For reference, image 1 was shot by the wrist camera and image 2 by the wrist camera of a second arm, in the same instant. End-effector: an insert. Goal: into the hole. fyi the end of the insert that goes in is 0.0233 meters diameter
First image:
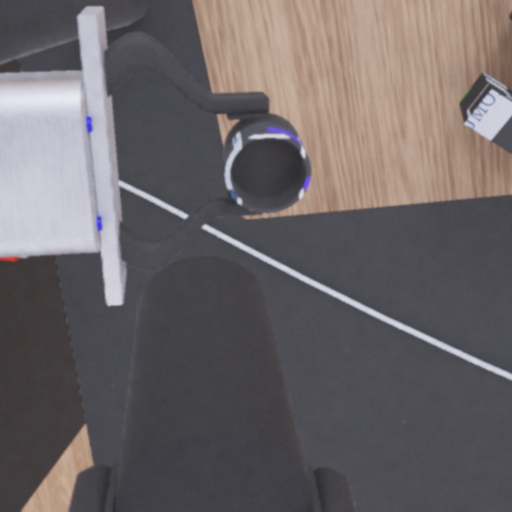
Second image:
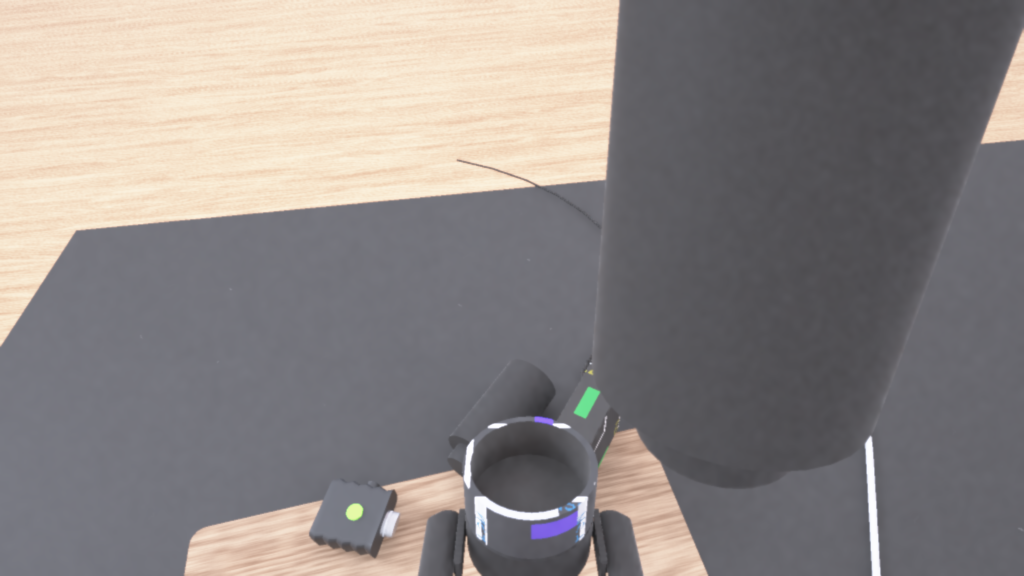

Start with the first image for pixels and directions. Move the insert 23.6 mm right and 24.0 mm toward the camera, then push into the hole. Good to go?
No. Tilt the insert's rear end 2° left, pivoting on its tip. Then make that move, and guide it straight in.
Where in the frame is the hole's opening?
(268, 174)
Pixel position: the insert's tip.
(202, 294)
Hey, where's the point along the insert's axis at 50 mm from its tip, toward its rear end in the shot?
(209, 416)
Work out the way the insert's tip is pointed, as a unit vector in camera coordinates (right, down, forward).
[-0.05, -0.40, 0.92]
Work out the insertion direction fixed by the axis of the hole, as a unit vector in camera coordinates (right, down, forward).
[-0.01, -0.40, 0.92]
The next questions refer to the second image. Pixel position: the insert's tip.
(712, 431)
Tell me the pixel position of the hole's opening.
(530, 462)
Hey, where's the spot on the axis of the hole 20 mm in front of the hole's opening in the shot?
(531, 385)
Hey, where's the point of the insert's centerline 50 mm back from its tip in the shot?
(788, 66)
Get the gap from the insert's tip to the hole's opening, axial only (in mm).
29.0 mm
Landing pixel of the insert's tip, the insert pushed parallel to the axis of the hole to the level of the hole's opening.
(684, 558)
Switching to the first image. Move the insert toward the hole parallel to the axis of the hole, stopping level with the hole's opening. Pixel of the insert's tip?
(202, 247)
